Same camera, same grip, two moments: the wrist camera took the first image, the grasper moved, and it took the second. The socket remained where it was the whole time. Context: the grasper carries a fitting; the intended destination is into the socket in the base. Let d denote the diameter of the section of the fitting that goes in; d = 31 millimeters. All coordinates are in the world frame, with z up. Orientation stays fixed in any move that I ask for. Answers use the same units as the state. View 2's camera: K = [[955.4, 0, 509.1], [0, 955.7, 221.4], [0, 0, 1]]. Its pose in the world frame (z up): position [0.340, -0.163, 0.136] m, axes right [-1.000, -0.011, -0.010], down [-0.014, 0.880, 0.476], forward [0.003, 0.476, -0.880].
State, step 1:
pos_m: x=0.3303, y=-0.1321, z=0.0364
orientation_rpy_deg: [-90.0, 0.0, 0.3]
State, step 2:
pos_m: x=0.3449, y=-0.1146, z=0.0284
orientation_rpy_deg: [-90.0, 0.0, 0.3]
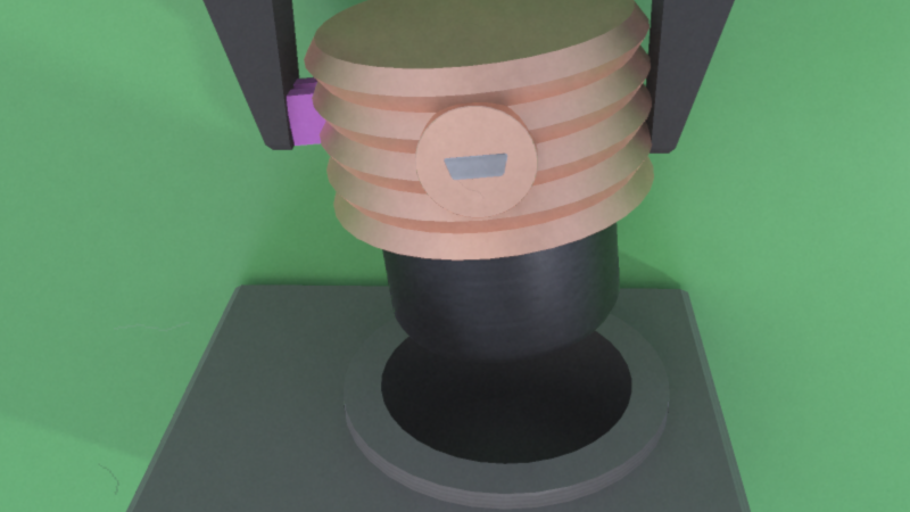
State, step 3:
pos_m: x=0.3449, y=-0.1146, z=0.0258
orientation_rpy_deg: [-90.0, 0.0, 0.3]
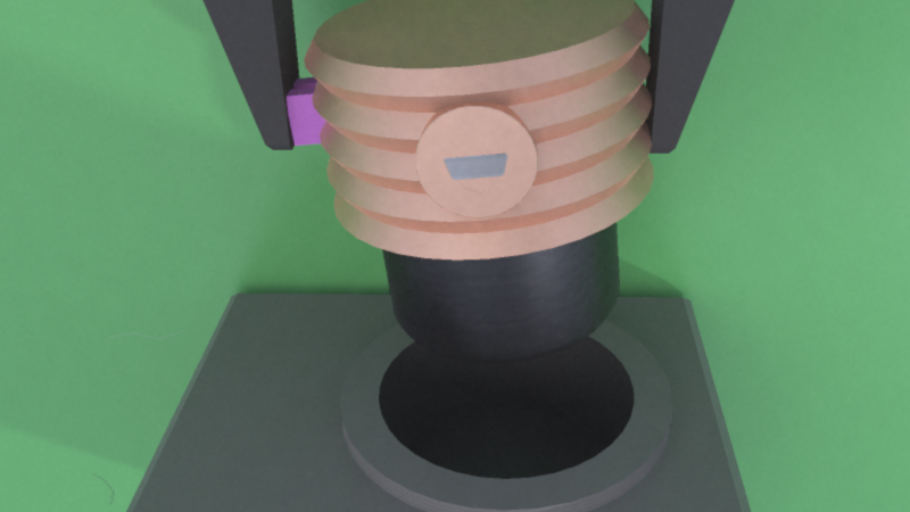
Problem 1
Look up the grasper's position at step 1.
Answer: x=0.3303, y=-0.1321, z=0.0364
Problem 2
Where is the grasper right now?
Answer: x=0.3449, y=-0.1146, z=0.0258
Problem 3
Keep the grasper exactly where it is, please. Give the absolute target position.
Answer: x=0.3449, y=-0.1146, z=0.0258
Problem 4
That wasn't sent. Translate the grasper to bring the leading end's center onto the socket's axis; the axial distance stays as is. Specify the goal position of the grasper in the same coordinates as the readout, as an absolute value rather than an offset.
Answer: x=0.3449, y=-0.1146, z=0.0302
